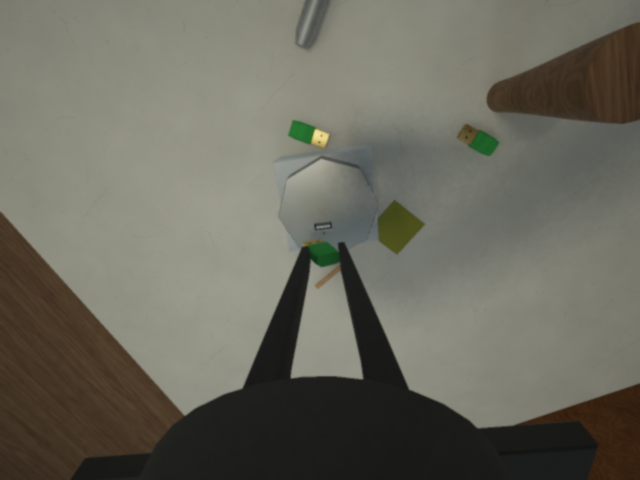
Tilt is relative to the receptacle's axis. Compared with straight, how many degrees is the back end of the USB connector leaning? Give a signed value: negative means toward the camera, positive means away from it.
-5.4°
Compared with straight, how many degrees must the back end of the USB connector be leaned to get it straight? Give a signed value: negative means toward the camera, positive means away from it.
+5.4°
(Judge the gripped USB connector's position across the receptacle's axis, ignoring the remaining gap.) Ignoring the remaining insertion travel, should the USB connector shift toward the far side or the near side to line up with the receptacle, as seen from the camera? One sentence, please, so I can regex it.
It should shift toward the near side.
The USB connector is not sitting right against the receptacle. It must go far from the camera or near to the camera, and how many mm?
Near to the camera, by 3.6 mm.
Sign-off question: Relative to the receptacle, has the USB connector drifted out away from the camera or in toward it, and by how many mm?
Out away from the camera, 3.6 mm
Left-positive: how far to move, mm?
-6.6 mm
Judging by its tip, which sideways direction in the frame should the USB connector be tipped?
Right
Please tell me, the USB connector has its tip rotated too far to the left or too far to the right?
Too far to the left.
